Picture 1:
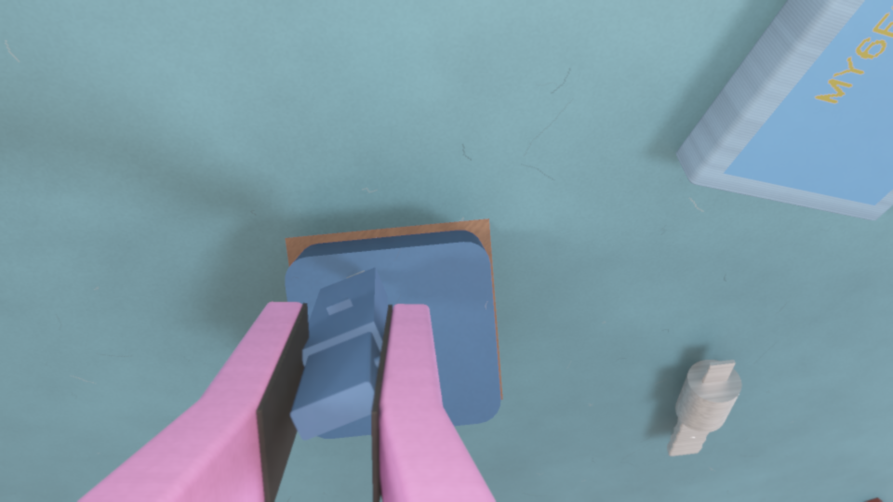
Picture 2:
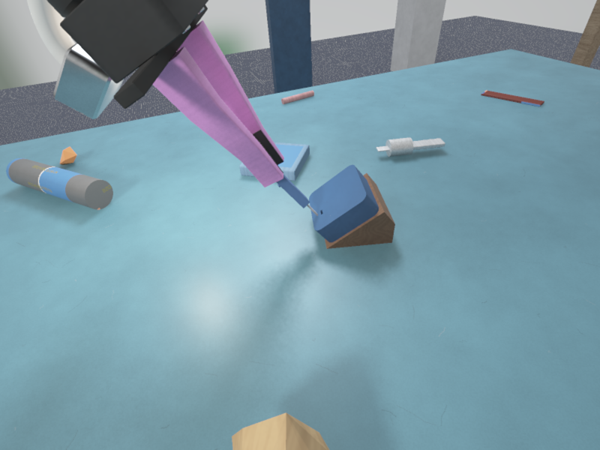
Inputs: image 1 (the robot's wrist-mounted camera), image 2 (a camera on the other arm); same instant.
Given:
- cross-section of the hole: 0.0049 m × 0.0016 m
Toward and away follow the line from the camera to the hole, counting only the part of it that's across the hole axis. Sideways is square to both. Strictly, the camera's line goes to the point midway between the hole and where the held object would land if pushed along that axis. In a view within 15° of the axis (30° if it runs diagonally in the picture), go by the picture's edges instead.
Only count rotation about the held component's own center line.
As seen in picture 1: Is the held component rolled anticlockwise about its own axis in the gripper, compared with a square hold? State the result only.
Yes

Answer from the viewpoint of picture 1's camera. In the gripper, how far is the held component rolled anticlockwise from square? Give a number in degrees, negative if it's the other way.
22

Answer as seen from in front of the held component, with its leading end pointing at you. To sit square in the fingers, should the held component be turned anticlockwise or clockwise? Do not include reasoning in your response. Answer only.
Anticlockwise

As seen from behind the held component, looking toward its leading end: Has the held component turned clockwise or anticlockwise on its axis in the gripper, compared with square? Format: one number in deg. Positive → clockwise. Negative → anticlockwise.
-22
